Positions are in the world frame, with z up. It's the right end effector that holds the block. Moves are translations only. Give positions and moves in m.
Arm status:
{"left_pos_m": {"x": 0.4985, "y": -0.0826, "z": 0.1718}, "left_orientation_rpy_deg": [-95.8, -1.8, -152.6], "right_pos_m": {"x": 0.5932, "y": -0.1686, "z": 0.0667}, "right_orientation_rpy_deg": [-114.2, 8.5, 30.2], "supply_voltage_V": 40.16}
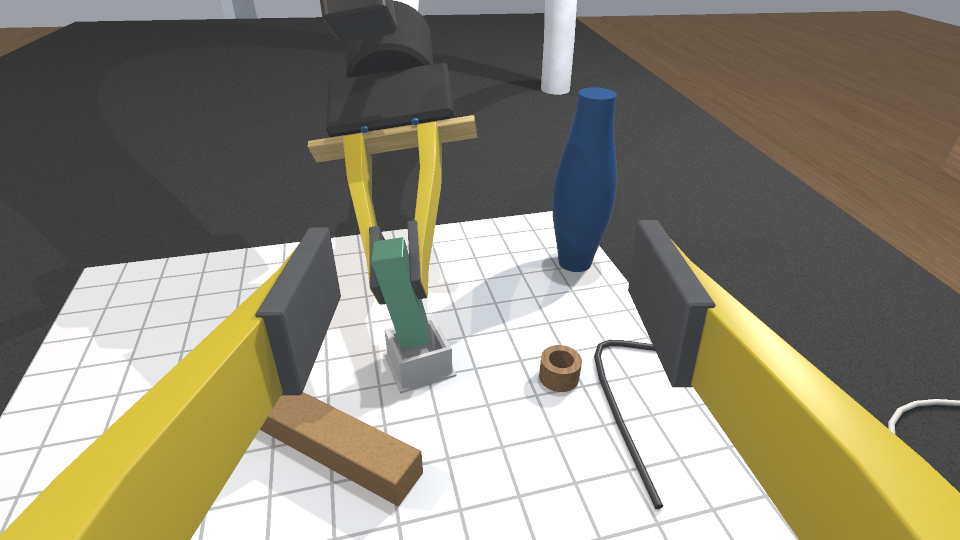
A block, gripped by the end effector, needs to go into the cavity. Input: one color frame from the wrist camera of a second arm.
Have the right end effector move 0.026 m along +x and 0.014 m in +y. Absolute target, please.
{"x": 0.6192, "y": -0.1546, "z": 0.0667}
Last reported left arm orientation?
[-95.8, -1.8, -152.6]
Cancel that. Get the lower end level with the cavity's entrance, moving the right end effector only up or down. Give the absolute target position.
{"x": 0.5932, "y": -0.1686, "z": 0.0646}
